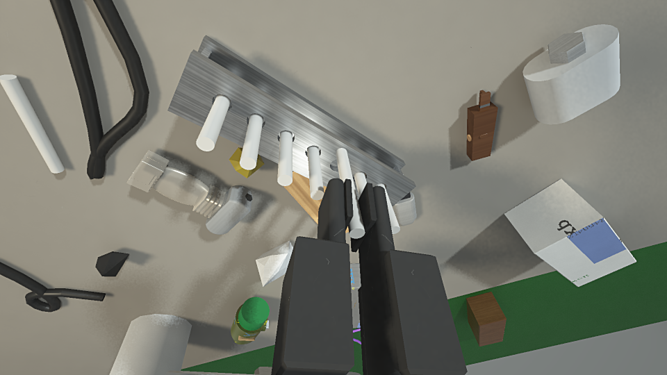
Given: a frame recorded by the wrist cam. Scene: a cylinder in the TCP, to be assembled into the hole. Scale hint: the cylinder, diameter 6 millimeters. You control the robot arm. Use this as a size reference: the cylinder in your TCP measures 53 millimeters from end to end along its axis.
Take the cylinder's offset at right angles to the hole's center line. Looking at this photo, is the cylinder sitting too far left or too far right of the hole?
It's sitting too far right.

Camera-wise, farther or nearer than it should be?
Nearer
